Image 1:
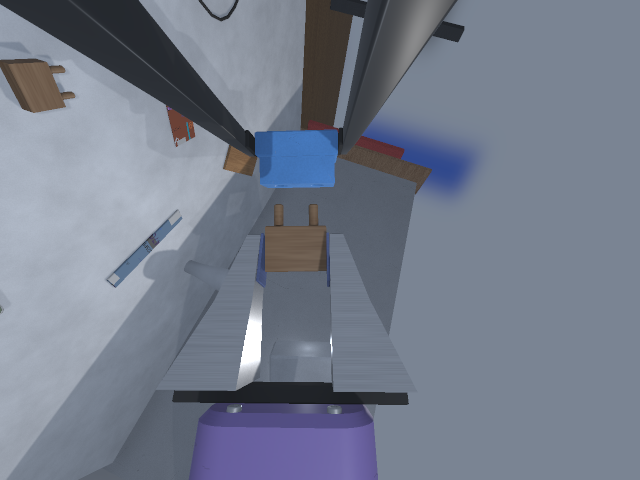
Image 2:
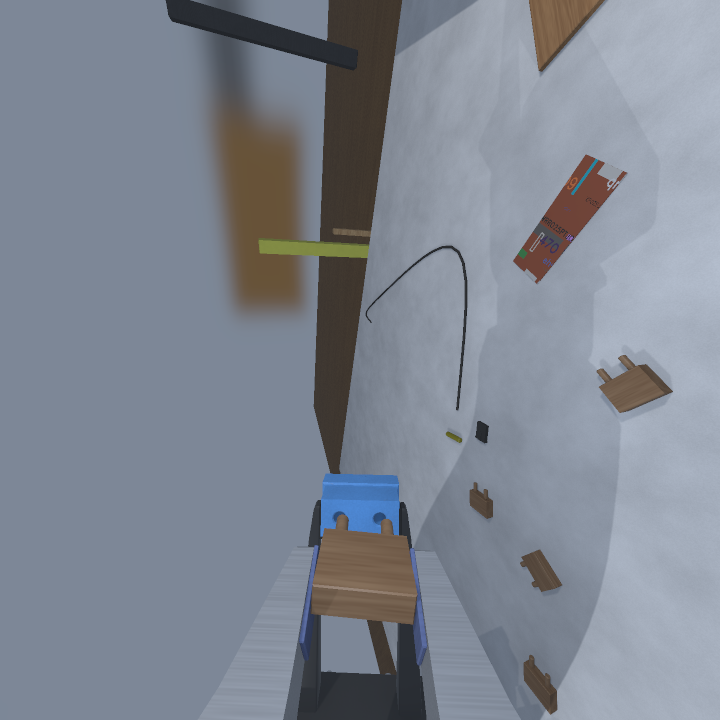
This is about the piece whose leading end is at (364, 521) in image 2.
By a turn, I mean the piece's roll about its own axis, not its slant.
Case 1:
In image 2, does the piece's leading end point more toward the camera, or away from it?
away
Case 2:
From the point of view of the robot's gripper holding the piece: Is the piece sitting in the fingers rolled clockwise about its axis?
yes
